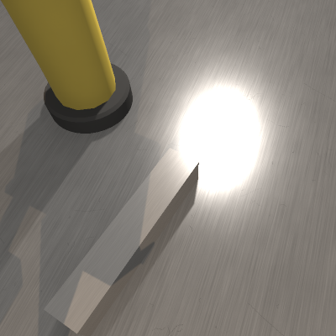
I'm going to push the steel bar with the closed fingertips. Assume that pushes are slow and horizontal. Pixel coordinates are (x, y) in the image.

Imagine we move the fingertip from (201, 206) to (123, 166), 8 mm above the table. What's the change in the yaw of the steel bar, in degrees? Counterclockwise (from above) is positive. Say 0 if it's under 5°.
42
